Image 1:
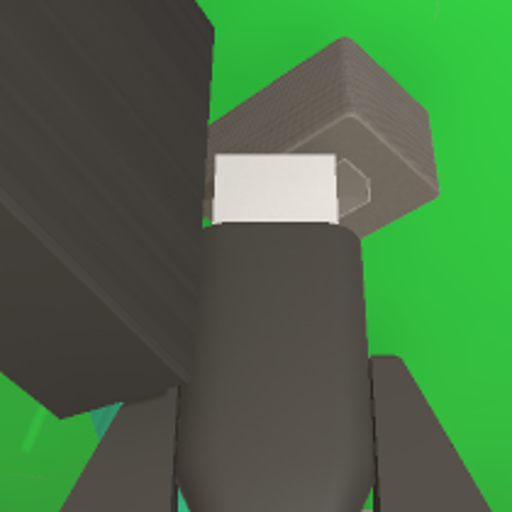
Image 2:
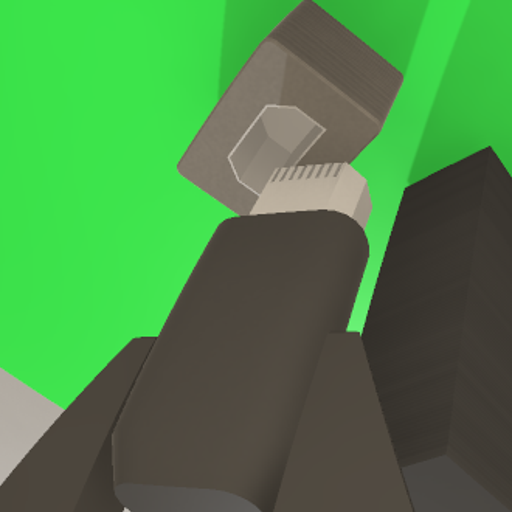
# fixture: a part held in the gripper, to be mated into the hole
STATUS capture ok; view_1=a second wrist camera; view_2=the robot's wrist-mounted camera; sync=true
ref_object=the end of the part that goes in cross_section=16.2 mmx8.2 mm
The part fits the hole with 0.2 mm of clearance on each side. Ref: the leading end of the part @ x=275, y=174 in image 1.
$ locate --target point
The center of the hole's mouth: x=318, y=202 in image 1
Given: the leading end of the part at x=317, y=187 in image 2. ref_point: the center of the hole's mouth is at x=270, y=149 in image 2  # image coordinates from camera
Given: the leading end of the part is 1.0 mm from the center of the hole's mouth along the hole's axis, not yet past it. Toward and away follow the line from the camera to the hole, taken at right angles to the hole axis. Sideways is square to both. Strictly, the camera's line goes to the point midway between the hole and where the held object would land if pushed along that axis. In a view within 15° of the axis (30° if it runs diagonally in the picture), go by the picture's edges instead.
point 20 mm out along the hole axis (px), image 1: x=322, y=311
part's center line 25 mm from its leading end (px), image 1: x=275, y=316
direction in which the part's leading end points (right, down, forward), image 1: [0.00, -0.85, 0.53]
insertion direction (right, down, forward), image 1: [0.00, -0.85, 0.53]
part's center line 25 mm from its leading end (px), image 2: x=265, y=301
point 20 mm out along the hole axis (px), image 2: x=220, y=230
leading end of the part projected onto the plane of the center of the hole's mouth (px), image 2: x=318, y=183
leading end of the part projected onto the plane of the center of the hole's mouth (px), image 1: x=275, y=169
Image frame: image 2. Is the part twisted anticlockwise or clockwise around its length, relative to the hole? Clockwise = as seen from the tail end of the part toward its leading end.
clockwise
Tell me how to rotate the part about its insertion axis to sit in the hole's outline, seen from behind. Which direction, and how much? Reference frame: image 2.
Counterclockwise, 42 degrees
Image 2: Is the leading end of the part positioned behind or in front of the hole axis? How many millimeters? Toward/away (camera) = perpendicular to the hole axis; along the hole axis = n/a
1.3 mm behind
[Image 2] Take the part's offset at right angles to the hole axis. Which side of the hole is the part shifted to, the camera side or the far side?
The far side, 1.3 mm.
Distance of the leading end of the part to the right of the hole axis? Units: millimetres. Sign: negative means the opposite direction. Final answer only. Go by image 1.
-6.1
